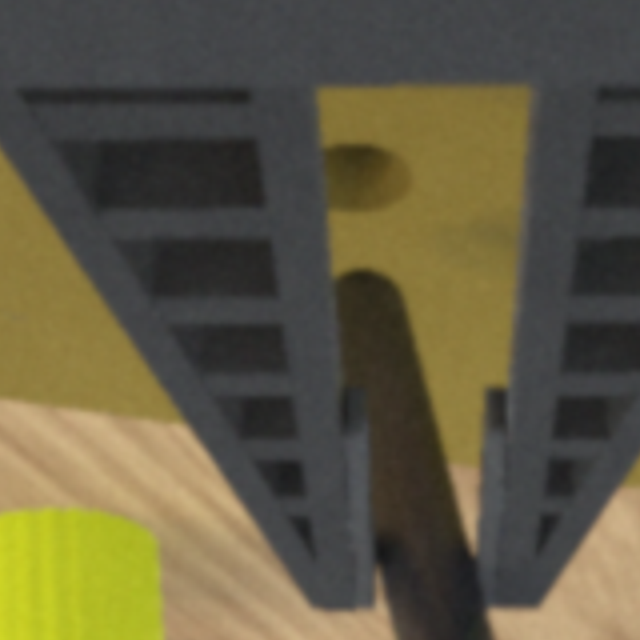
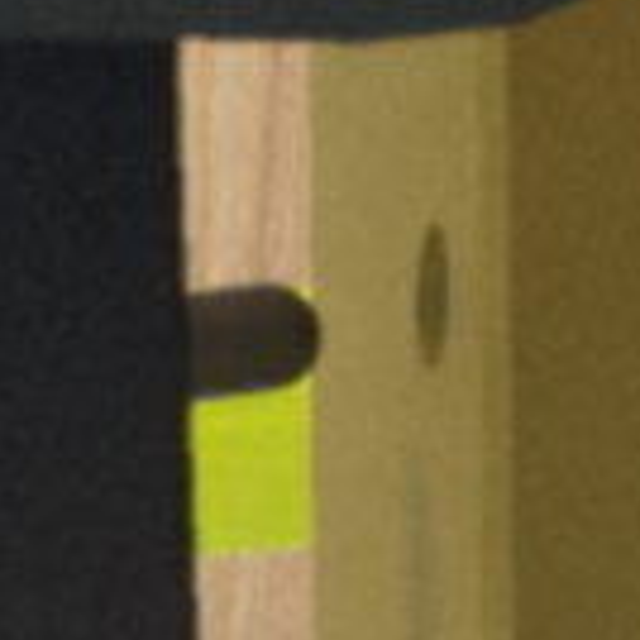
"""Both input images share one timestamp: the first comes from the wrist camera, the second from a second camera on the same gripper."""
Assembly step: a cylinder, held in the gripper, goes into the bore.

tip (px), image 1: (354, 279)
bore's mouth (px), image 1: (354, 179)
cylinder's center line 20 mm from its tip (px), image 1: (400, 463)
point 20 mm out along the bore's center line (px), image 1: (351, 380)
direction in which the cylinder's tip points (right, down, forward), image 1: [-0.21, -0.85, 0.49]
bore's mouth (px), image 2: (432, 297)
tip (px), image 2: (318, 330)
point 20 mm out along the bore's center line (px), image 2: (133, 294)
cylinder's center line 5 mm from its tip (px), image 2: (250, 339)
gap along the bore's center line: 6.7 mm
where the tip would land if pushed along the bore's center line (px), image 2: (415, 332)
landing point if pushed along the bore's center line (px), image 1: (355, 215)
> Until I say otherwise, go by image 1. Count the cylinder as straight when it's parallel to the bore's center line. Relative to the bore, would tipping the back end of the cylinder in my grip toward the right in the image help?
No
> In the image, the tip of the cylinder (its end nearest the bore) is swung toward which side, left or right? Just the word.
left
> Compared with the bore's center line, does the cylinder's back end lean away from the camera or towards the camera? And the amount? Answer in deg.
8° towards
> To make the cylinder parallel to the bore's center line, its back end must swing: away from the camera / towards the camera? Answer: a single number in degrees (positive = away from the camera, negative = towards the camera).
8
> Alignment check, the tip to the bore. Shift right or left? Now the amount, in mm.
0.2 mm left
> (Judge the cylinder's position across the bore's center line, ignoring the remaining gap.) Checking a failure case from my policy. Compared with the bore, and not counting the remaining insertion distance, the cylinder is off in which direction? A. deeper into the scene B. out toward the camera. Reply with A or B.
A
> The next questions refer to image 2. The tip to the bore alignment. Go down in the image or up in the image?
up
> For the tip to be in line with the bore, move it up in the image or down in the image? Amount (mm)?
2.4 mm up
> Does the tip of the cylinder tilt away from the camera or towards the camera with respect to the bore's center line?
away
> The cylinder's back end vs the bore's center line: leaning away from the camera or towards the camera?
towards
